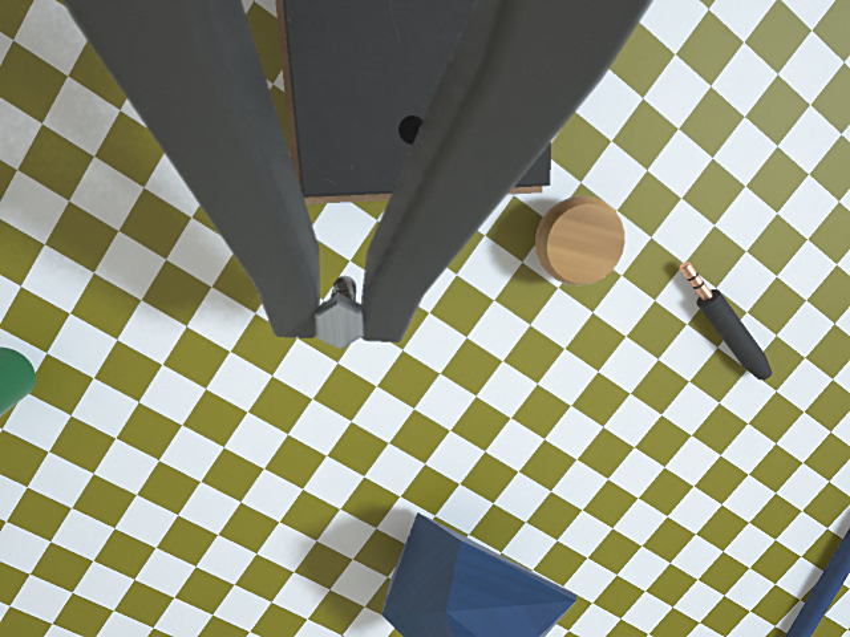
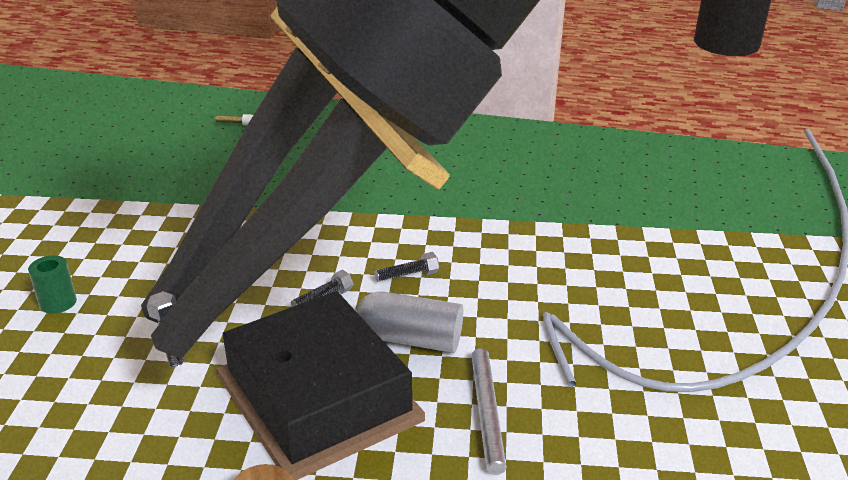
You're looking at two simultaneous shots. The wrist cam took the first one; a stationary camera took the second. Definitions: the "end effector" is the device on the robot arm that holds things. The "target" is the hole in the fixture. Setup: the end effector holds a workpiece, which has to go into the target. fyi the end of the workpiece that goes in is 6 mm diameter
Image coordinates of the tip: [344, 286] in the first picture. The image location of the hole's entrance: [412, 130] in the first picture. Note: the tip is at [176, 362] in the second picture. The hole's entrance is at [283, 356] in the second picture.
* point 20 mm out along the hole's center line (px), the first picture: [420, 129]
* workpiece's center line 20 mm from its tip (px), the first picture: [341, 309]
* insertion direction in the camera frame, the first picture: [-0.11, -0.30, 0.95]
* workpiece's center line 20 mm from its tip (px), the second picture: [166, 322]
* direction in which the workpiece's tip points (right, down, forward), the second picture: [0.03, 0.82, 0.57]
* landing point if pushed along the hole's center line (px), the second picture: [176, 363]
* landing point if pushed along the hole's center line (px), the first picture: [344, 286]

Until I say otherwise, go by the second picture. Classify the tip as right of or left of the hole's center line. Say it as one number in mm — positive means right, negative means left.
-40.7

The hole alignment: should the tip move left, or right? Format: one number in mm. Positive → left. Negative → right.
-40.7

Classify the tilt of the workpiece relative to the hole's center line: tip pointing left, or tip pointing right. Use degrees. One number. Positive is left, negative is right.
-2

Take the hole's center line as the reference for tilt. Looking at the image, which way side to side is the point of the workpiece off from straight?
Right
